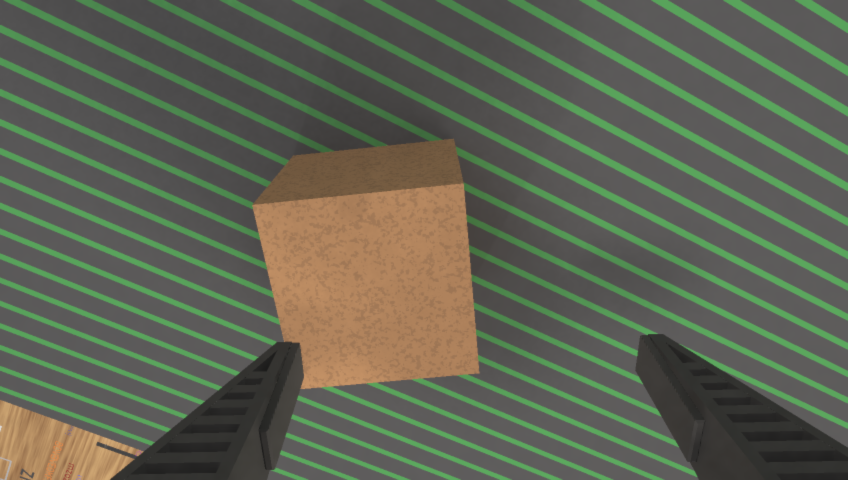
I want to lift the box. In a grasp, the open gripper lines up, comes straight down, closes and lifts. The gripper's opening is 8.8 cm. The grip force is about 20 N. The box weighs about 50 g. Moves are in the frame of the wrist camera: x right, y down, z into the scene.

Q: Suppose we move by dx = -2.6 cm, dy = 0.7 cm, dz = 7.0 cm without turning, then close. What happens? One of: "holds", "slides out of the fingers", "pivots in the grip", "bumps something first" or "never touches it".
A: slides out of the fingers

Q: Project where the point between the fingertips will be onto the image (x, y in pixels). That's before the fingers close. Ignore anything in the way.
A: (387, 336)
